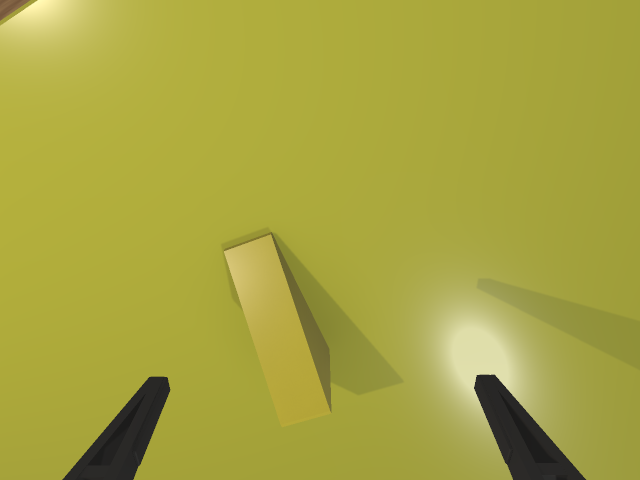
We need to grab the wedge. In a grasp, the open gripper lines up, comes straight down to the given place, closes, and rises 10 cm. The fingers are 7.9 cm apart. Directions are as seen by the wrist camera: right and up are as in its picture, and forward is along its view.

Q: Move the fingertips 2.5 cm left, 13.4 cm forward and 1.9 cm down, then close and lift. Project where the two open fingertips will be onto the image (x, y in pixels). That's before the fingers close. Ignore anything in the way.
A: (208, 338) and (347, 337)

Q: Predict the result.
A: It's held firmly, and lifts cleanly.

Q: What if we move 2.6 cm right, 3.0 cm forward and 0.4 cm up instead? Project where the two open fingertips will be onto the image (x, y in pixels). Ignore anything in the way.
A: (281, 339) and (522, 337)

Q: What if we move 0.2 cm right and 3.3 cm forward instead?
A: (209, 350) and (445, 349)

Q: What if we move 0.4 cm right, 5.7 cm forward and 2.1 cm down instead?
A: (230, 389) and (433, 387)
